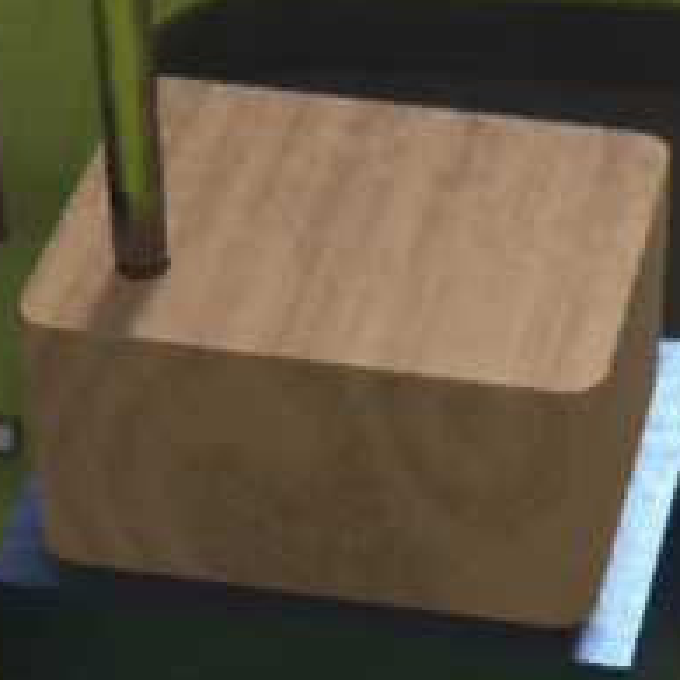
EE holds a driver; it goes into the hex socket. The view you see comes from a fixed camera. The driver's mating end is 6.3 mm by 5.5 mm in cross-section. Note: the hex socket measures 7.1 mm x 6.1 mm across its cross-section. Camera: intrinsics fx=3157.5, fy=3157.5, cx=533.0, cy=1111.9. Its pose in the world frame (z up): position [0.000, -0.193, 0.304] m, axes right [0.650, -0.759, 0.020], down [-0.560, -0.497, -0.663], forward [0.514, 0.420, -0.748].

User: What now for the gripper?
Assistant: It's lined up and straight, so push it straight in.
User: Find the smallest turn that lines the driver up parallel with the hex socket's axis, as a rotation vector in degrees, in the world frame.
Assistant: [0, 0, 0]
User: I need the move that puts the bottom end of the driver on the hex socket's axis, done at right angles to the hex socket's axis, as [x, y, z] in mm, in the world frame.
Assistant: [0.0, 0.0, 0.0]
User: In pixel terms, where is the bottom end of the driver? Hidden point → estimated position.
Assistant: (141, 256)
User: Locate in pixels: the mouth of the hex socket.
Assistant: (141, 264)
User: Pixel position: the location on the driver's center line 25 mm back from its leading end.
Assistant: (124, 51)
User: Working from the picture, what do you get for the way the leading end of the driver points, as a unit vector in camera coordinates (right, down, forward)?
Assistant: [-0.02, 0.66, 0.75]
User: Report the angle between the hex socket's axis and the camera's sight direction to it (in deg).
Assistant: 57°
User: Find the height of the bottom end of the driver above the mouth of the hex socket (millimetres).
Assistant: 1.0 mm
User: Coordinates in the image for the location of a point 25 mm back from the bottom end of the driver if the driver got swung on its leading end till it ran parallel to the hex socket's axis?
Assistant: (124, 51)
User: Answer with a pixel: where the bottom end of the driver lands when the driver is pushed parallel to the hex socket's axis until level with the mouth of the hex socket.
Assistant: (141, 264)
